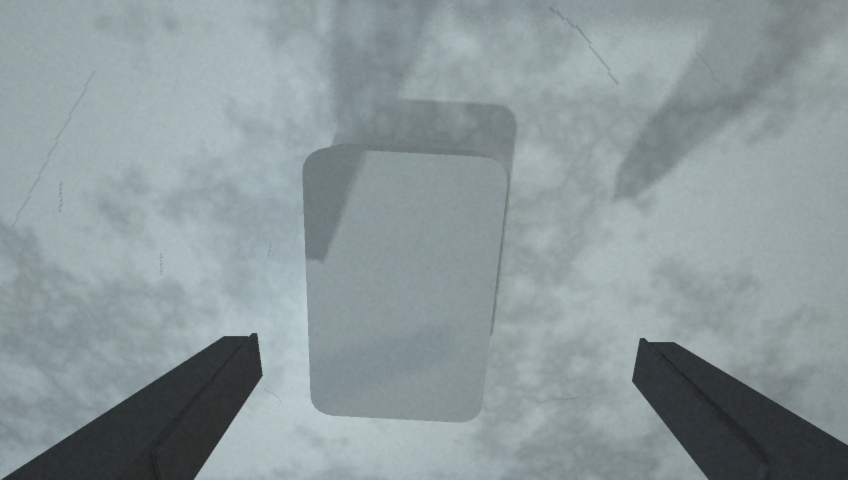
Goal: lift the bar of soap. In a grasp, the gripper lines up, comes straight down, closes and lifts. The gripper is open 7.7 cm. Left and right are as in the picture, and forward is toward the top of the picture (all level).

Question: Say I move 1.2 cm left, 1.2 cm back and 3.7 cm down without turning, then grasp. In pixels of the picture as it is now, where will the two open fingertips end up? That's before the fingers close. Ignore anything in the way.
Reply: (274, 318) and (526, 321)

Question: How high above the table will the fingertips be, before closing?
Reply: 1.4 cm

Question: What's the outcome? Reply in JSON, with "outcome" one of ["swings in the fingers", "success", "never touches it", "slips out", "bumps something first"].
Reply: {"outcome": "success"}

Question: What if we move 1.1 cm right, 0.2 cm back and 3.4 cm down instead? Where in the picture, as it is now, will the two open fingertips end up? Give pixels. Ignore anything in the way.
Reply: (347, 294) and (613, 297)
